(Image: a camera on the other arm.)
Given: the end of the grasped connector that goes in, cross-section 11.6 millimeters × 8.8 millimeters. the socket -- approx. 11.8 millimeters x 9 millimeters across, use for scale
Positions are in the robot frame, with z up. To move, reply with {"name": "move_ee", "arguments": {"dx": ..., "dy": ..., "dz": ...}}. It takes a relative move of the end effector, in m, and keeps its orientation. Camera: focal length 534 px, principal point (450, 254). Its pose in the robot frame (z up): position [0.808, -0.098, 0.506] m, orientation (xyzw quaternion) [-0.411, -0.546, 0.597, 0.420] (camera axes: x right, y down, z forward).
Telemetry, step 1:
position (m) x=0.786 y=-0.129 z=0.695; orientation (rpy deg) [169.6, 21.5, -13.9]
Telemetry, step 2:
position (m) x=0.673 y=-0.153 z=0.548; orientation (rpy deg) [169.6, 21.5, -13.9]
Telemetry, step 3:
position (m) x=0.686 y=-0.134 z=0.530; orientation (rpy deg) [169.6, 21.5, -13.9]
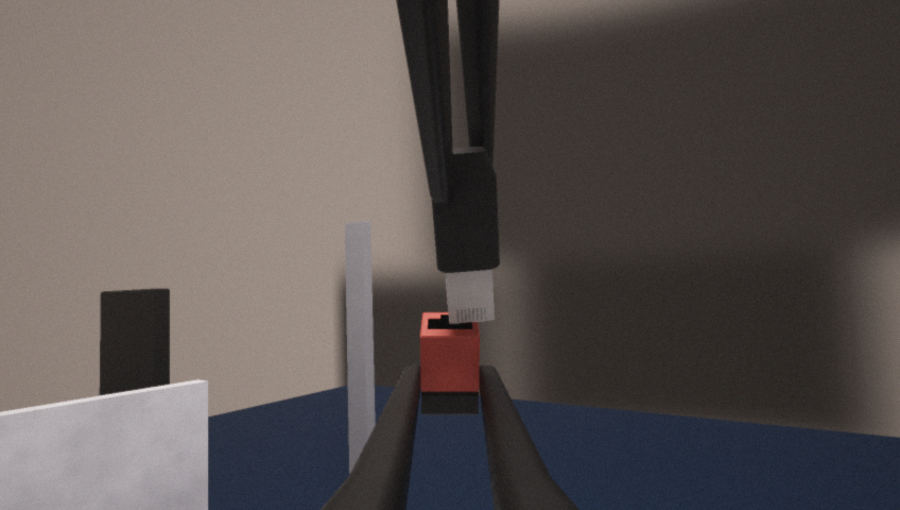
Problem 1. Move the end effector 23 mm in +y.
{"name": "move_ee", "arguments": {"dx": 0.000, "dy": 0.023, "dz": 0.000}}

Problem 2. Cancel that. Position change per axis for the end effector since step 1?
x=-0.100 y=-0.005 z=-0.165

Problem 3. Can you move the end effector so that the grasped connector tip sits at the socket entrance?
{"name": "move_ee", "arguments": {"dx": 0.001, "dy": -0.006, "dz": -0.002}}

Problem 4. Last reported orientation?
[169.6, 21.5, -13.9]
